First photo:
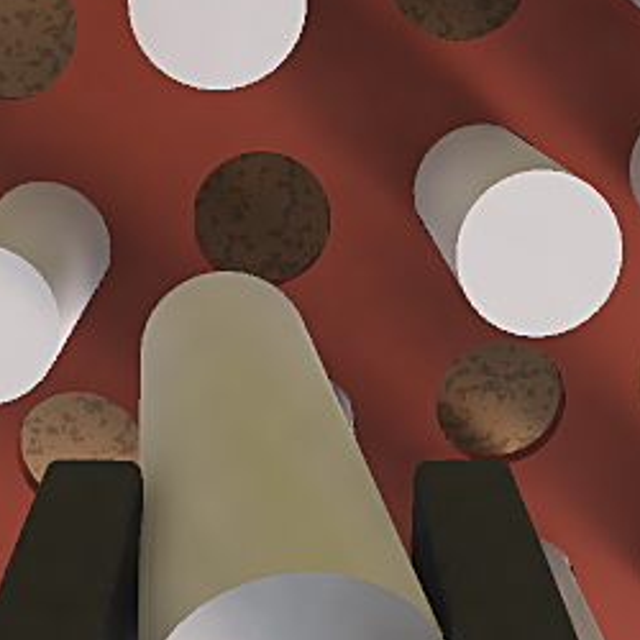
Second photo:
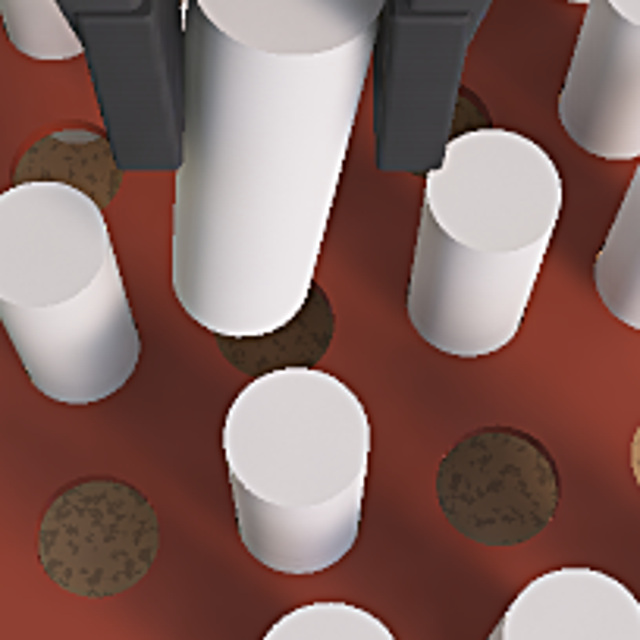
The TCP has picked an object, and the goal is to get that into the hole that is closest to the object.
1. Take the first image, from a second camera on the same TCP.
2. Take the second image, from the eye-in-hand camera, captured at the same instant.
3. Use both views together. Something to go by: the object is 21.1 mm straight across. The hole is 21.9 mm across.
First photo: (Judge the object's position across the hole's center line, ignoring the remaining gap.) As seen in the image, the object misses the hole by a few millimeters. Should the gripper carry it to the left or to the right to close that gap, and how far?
To the right, 4.1 mm
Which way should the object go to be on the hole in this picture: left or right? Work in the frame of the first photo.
right
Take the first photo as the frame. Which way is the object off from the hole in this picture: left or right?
left
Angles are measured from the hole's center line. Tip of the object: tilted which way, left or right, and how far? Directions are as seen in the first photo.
6° to the left
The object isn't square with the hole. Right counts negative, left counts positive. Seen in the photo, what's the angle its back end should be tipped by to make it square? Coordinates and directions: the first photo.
6°
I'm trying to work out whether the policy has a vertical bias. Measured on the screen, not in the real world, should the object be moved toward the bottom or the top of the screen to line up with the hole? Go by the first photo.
Top
